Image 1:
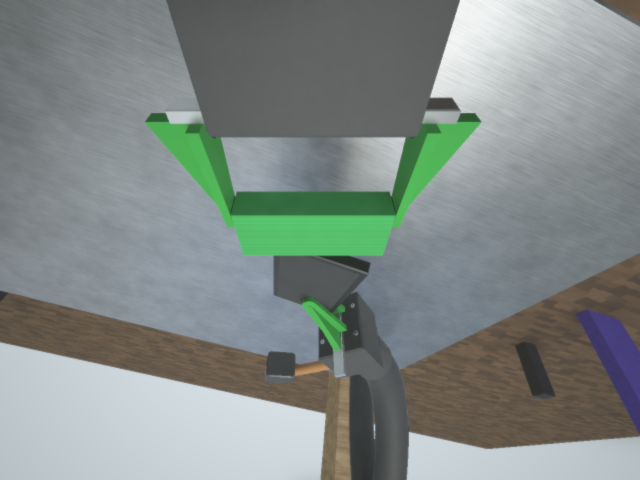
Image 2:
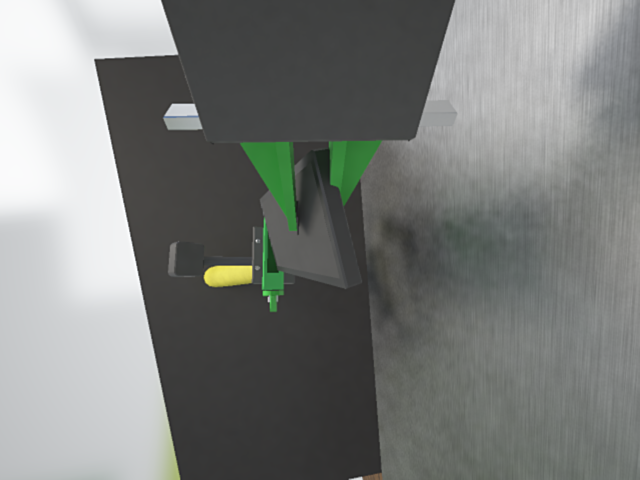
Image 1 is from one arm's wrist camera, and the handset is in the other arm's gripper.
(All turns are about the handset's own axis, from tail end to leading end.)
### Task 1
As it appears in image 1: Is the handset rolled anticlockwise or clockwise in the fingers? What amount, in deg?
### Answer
14° clockwise
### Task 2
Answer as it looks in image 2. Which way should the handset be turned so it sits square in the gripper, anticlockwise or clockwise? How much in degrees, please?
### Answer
14° clockwise
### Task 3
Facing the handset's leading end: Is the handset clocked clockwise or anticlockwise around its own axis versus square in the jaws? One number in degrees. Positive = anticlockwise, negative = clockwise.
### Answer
-14
